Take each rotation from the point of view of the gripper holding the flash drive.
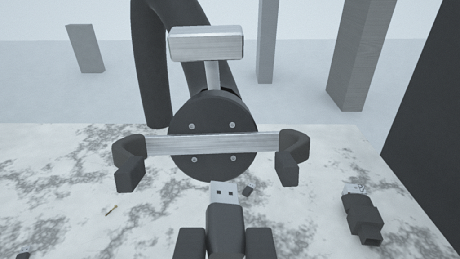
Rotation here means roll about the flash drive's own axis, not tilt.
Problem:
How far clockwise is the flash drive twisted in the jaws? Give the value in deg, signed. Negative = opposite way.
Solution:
16

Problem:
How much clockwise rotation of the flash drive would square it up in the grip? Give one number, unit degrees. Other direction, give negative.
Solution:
-16
